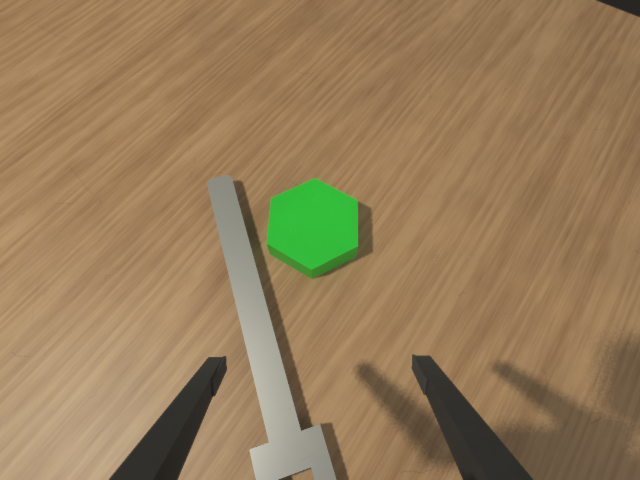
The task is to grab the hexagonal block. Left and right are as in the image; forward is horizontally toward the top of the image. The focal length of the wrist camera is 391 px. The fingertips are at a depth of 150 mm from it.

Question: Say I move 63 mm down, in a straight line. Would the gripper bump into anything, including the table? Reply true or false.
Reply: false

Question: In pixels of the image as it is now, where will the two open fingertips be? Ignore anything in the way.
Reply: (252, 378) and (386, 377)

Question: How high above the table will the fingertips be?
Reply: 36 mm
